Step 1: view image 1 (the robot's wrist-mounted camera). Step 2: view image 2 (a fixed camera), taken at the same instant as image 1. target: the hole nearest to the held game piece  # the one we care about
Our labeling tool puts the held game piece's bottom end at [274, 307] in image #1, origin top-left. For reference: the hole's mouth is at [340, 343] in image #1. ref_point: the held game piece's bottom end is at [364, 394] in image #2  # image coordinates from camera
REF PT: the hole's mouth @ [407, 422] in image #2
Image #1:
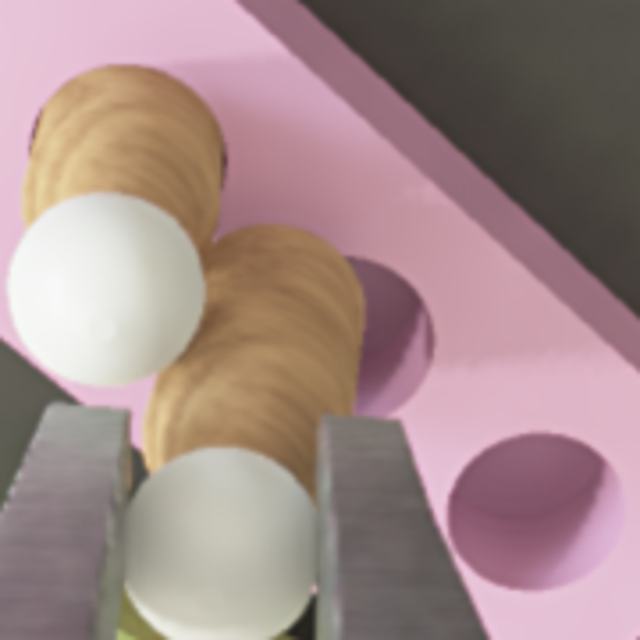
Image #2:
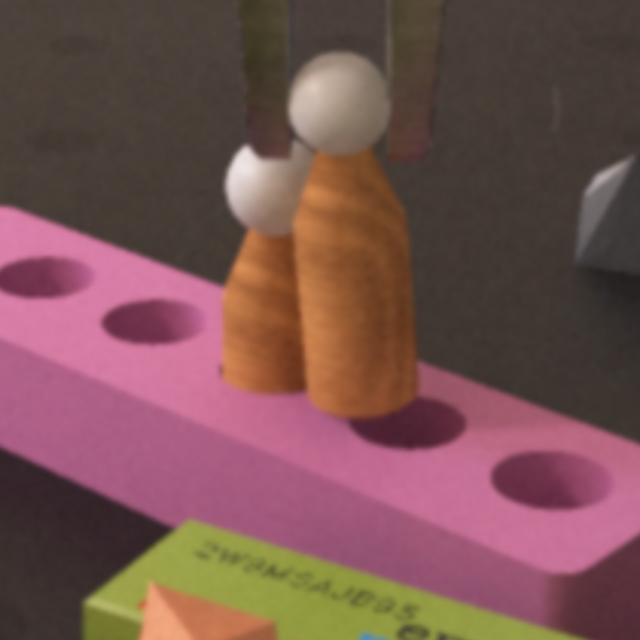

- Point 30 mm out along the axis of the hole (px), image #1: [354, 553]
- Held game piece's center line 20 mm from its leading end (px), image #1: [246, 435]
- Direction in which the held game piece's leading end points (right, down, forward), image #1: [0.03, -0.45, 0.89]
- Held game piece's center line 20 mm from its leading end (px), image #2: [350, 227]
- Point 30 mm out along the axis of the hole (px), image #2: [410, 167]
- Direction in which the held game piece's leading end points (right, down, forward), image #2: [0.09, 0.97, 0.22]
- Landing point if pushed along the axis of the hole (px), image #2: [364, 408]
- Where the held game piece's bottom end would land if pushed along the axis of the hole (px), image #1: [274, 297]
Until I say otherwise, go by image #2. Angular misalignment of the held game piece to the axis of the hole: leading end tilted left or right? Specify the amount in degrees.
5° right
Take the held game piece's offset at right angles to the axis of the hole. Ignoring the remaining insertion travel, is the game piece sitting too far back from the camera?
Yes.
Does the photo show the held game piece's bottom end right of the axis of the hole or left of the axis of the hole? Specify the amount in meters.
0.0049 m left
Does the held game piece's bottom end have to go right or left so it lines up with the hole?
Right
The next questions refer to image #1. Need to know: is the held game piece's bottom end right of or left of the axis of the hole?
Left
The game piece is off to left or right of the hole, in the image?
Left
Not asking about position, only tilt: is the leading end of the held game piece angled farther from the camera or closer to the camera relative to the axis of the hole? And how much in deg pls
0°
